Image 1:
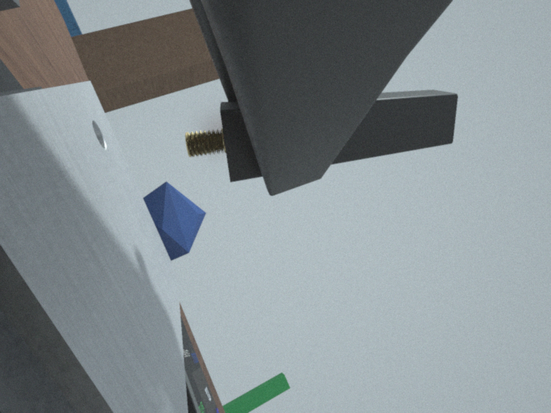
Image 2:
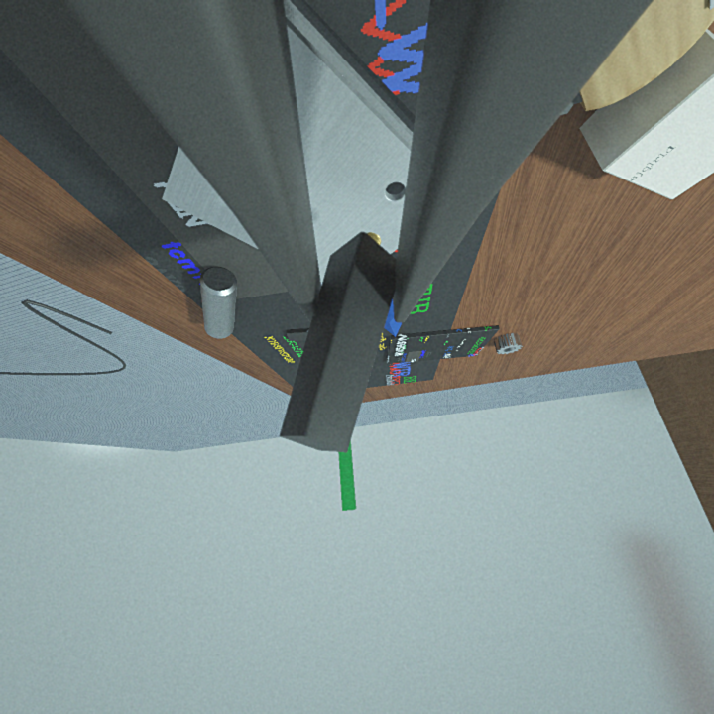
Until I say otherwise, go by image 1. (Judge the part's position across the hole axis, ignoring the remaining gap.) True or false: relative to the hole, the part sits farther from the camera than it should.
False

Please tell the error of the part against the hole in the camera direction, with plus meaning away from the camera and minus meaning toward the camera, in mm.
-3.8 mm

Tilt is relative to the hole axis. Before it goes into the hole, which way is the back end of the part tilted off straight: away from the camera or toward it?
The back end is tilted 8° toward the camera.

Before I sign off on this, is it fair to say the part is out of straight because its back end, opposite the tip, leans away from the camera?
No

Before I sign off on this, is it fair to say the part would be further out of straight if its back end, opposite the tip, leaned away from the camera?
No

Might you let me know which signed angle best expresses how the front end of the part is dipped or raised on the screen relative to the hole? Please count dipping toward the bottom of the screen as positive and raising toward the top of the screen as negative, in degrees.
-11°

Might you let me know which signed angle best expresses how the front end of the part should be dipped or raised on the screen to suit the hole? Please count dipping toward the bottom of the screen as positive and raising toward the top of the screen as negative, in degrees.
+11°

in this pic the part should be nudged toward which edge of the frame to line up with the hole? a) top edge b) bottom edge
a

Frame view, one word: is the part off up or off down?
down

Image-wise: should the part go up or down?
Up
